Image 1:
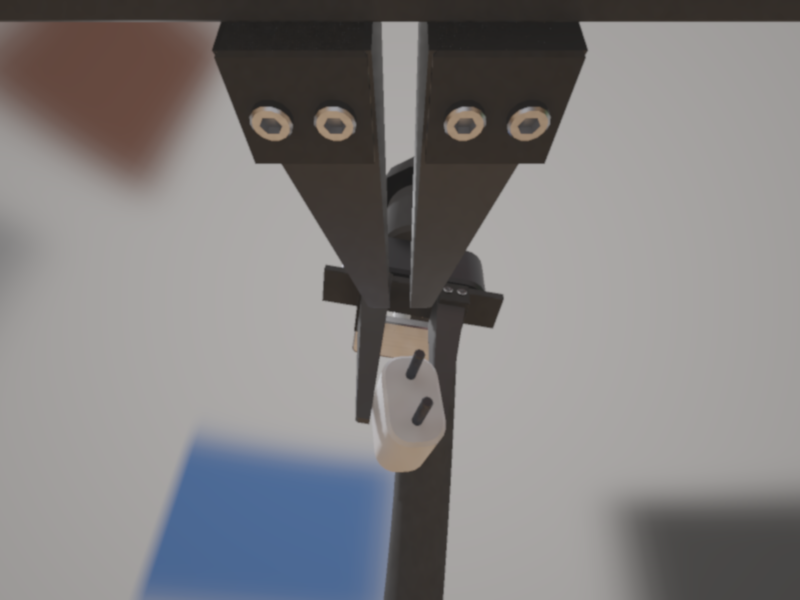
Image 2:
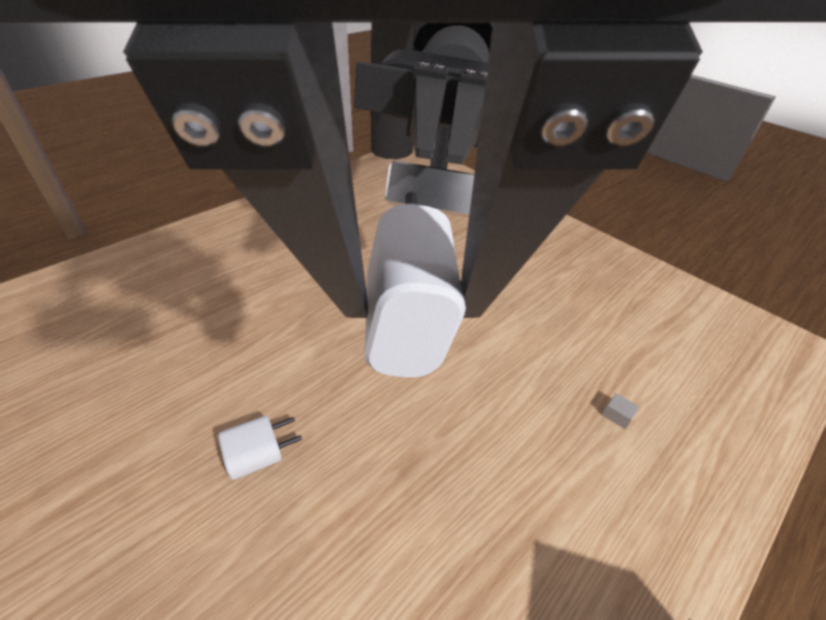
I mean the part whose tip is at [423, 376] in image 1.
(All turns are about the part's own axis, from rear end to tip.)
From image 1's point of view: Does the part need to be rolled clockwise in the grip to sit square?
Yes

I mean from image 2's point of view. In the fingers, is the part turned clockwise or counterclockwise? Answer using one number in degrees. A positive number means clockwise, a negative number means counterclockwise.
13

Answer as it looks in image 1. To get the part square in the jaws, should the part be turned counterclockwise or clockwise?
Clockwise
